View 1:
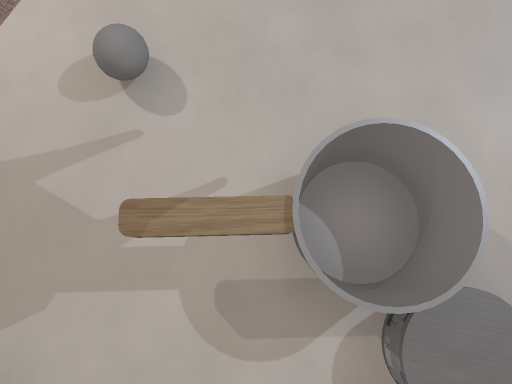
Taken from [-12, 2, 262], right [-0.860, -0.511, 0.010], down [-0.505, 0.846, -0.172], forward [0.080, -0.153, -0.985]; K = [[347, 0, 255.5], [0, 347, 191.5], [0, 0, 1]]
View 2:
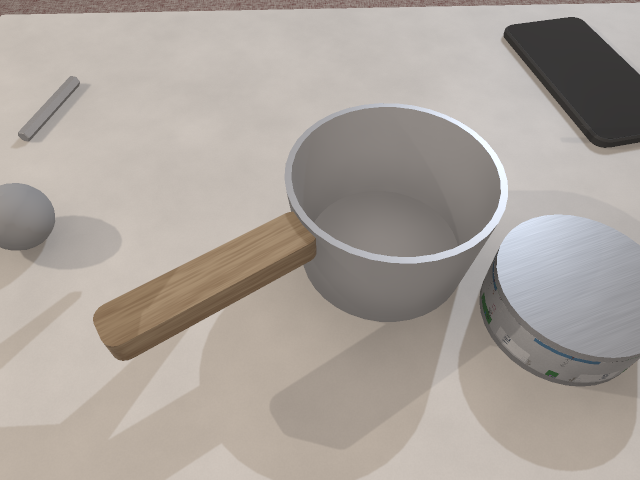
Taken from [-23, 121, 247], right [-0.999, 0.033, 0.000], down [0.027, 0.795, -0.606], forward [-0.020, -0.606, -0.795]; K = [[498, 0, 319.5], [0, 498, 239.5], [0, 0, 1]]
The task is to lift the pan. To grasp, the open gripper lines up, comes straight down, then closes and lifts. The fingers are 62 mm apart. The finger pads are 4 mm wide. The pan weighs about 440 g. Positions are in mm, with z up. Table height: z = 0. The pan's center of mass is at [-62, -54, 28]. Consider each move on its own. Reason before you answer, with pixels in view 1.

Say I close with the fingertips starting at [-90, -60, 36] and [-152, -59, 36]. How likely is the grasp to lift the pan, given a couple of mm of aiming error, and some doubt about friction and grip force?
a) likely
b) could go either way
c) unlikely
Open fingertips: [404, 231] and [490, 282]
Their height above the table: 36 mm
Way in: clear.
The fingers overlap it by 31 mm from their tips.
Width at the pads: 6 mm
Once gripped, the pads press on it about 5° from head-on.
Weight: about 440 g
Center of mass: [358, 217], 58 mm horizontally from the middle of where it's gripped
The pads can hold that.
Answer: a

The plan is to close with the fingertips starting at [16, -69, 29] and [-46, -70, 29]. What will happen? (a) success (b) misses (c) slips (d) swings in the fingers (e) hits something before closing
Open fingertips: [270, 143] and [349, 186]
Their height above the table: 29 mm
Way in: clear.
The fingers overlap it by 38 mm from their tips.
Width at the pads: 9 mm
Once gripped, the pads press on it about 10° from head-on.
Weight: about 440 g
Center of mass: [358, 217], 48 mm horizontally from the middle of where it's gripped
That's more twist than the pads can resist.
Answer: d

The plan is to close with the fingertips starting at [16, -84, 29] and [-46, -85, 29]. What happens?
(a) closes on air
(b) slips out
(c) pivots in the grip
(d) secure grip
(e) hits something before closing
Open fingertips: [281, 125] and [359, 167]
Their height above the table: 29 mm
Way in: clear.
The fingers overlap it by 38 mm from their tips.
Width at the pads: 11 mm
Once gripped, the pads press on it about 25° from head-on.
Weight: about 440 g
Center of mass: [358, 217], 50 mm horizontally from the middle of where it's gripped
That's more twist than the pads can resist.
Answer: c

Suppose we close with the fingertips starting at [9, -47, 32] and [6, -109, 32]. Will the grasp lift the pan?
Open fingertips: [262, 173] and [311, 101]
Their height above the table: 32 mm
Way in: clear.
Between the pads: nothing. They close 18 mm to the side of it.
Answer: No

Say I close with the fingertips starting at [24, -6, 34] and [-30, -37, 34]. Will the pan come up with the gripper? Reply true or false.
Open fingertips: [212, 212] and [305, 214]
Their height above the table: 34 mm
Way in: a finger hits the pan at [199, 209].
Answer: false
